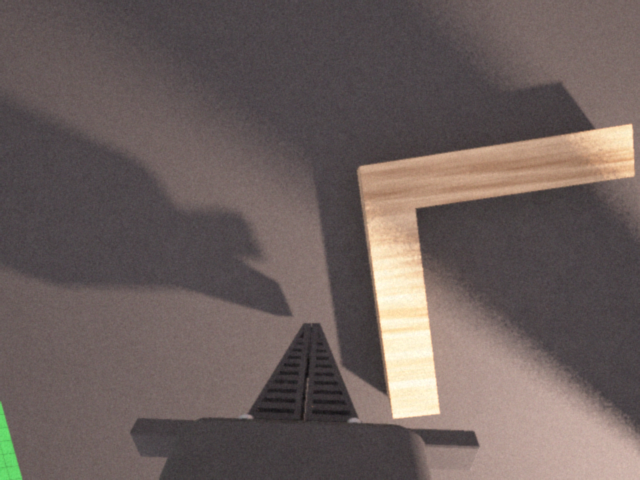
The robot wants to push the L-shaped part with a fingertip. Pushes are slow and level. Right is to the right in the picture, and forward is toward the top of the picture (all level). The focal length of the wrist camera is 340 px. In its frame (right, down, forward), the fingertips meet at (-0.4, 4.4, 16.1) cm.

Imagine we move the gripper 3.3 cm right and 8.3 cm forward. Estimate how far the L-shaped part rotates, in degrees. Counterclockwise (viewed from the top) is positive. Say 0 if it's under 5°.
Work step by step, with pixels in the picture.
The push goes from (312, 333) to (387, 153).
In the picture, it goes mostly up.
The center of mass is at (445, 238).
The push's line passes left of the center of mass.
Pushing up, left of the center of mass, turns it clockwise.
Answer: -11

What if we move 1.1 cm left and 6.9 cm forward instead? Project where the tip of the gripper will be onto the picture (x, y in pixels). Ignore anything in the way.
(288, 185)
